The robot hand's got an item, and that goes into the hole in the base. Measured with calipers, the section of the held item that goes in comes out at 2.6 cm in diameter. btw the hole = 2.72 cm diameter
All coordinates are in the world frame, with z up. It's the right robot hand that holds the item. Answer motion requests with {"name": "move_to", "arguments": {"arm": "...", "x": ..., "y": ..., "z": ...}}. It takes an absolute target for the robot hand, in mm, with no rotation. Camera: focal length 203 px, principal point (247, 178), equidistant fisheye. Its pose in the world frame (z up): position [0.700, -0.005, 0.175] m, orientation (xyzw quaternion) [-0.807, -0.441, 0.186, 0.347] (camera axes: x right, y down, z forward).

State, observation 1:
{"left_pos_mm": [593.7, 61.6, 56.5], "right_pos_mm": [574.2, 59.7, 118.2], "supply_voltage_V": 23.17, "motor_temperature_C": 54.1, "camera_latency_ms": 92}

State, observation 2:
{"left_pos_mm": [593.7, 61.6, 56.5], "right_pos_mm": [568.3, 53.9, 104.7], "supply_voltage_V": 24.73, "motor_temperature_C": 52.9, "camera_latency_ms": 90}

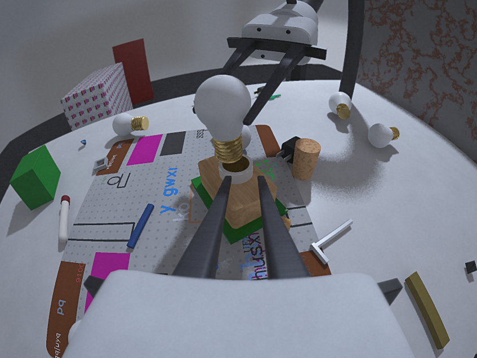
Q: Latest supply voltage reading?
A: 24.73 V

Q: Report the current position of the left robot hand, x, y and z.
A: [593.7, 61.6, 56.5]

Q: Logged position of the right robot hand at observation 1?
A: [574.2, 59.7, 118.2]

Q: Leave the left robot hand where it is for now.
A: {"name": "move_to", "arguments": {"arm": "left", "x": 593.7, "y": 61.6, "z": 56.5}}
